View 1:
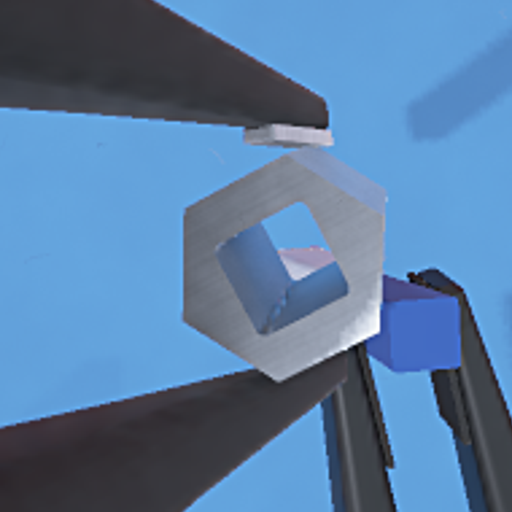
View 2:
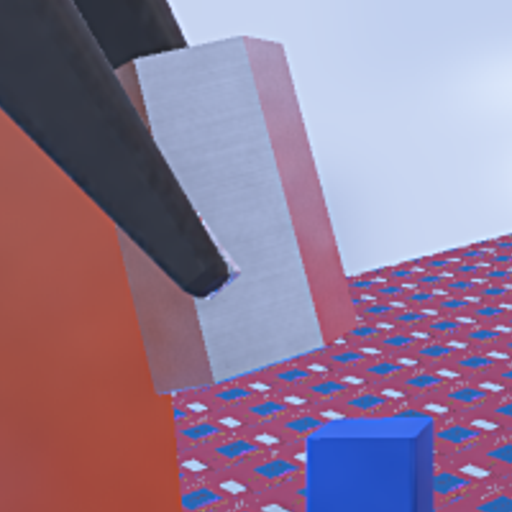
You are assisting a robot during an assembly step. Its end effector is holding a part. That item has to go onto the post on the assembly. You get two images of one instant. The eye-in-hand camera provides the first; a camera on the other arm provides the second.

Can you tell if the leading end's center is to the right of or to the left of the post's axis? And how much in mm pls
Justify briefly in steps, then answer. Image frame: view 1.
Leading end at [309, 229], post at [425, 335]
Gap along the axis ≈ 5.5 mm
Pushed straight on, it lands at [304, 228]
Its miss has a component of 121.7 px to the left
Scale that way ≈ 5.62 px/mm
Offset = 121.7 / 5.62 = 21.7 mm
=> 21.7 mm left
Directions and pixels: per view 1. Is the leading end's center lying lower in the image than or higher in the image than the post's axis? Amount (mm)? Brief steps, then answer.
Leading end at [309, 229], post at [425, 335]
Gap along the axis ≈ 5.5 mm
Pushed straight on, it lands at [304, 228]
Its miss has a component of 108.1 px toward the top of the picture
Scale that way ≈ 5.73 px/mm
Offset = 108.1 / 5.73 = 18.9 mm
=> 18.9 mm higher
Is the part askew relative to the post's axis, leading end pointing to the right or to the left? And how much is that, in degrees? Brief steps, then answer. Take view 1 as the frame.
Leading end at [309, 229]
30 mm back along its center line: [292, 255]
If it were straight, that would be at [347, 237]
The difference has a component of 53.7 px to the left
At about 7.17 px/mm, that's 53.7 / 7.17 = 7.5 mm
Its rear end leans asin(7.5 / 30) = 14° that way, so its leading end points to the right
=> 14° right
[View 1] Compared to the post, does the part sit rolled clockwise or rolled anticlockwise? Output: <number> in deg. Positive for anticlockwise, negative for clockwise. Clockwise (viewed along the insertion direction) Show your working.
Across its leading end, its midline runs from [274, 163] to [344, 295]
Matched to the post, that would run from [305, 154] to [313, 303]
So it's rolled about 25° anticlockwise
=> +25
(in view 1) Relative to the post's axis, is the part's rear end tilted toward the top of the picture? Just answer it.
no
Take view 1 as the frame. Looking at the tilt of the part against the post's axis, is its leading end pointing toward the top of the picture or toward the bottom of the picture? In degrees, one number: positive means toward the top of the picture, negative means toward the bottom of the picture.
+4
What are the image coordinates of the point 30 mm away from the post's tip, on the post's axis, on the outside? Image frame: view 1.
[483, 363]
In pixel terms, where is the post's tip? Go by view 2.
[372, 427]
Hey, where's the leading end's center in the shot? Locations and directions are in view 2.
[261, 360]
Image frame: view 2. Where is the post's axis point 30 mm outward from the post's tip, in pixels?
[371, 172]
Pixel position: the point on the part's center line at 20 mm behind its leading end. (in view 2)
[225, 221]
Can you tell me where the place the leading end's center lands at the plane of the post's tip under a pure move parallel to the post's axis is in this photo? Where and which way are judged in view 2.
[260, 401]
